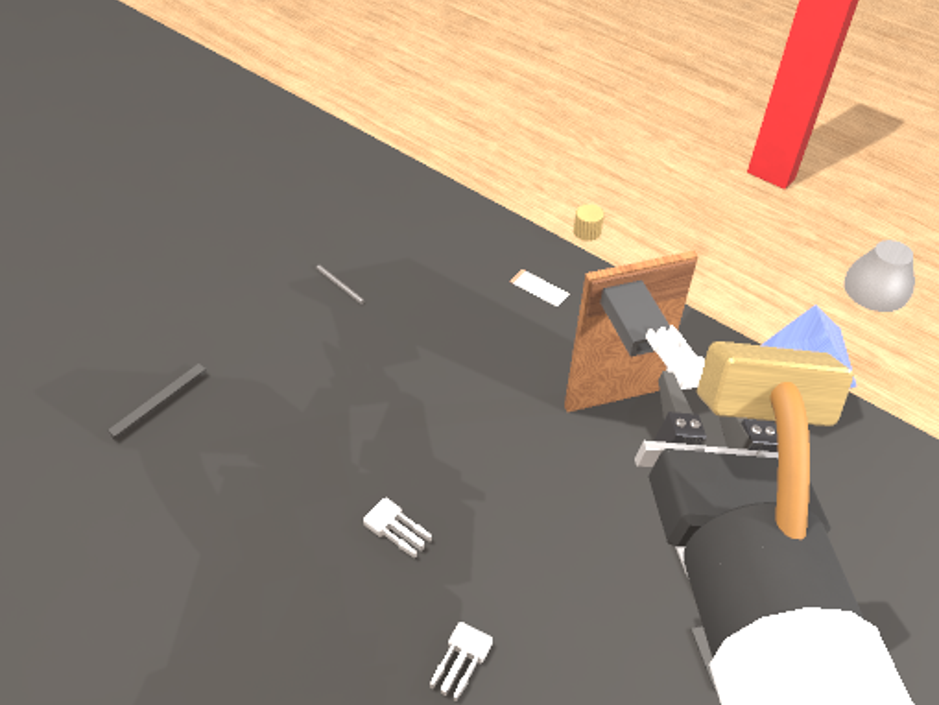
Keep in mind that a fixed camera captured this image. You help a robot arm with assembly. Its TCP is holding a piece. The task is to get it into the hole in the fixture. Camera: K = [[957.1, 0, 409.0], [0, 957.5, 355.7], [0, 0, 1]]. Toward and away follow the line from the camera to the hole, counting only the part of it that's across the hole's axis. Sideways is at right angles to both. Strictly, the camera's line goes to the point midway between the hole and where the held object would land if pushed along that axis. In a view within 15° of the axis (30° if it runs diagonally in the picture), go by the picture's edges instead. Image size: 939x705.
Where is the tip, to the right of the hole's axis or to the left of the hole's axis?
Right
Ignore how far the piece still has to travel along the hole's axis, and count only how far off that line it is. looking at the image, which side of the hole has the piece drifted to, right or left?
right
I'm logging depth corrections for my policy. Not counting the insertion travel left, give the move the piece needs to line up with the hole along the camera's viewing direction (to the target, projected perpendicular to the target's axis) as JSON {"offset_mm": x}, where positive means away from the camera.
{"offset_mm": 13.1}
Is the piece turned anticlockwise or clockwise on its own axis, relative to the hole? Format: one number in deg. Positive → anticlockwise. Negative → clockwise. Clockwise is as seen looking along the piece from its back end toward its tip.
-12.5
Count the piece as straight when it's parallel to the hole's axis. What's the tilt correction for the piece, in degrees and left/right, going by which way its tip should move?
5.0° right
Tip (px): (659, 331)
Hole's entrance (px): (652, 344)
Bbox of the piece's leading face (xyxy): [645, 325, 673, 337]
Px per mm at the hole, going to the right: 1.7
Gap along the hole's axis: 2.7 mm
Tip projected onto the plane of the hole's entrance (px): (657, 328)
